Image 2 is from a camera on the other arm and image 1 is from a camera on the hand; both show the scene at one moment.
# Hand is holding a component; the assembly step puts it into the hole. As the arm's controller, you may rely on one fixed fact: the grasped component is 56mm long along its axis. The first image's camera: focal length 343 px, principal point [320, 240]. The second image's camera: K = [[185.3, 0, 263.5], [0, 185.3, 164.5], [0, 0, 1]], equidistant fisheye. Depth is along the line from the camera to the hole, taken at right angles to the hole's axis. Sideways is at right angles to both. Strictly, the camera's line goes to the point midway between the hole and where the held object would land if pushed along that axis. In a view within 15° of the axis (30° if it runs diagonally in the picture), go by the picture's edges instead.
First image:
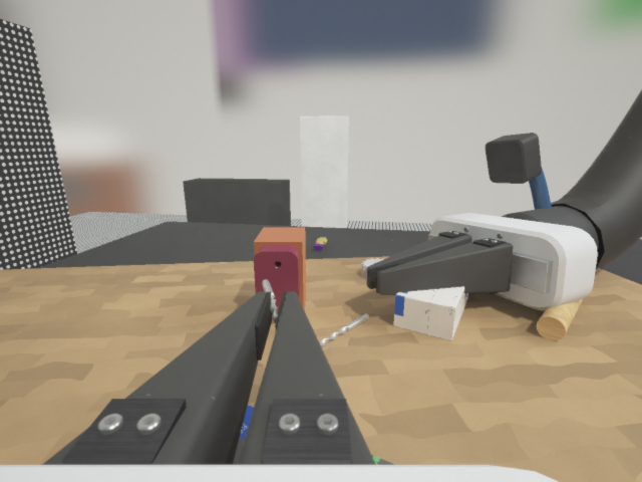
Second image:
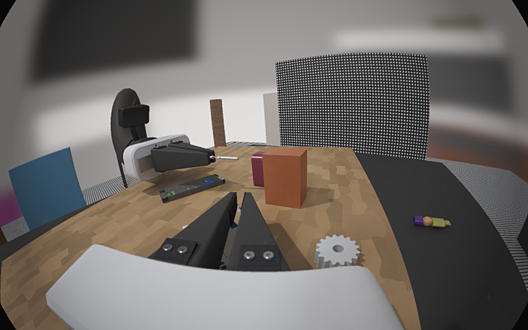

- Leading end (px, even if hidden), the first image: [265, 282]
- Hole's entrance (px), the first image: [277, 264]
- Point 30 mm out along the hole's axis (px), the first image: [271, 281]
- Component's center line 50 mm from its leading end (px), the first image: [276, 315]
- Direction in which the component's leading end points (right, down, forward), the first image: [-0.26, -0.18, 0.95]
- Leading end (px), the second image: [238, 158]
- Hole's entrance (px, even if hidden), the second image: [256, 159]
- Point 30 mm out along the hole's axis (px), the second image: [236, 158]
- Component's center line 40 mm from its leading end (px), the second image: [210, 157]
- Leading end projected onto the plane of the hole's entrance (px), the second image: [258, 159]
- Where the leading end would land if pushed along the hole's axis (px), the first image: [272, 265]
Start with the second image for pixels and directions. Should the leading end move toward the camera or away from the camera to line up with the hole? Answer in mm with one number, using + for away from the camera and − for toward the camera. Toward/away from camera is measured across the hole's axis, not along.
-3.7
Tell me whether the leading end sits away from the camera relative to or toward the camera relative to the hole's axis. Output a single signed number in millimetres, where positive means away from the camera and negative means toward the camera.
+3.7
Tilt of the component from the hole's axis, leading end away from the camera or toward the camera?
Away
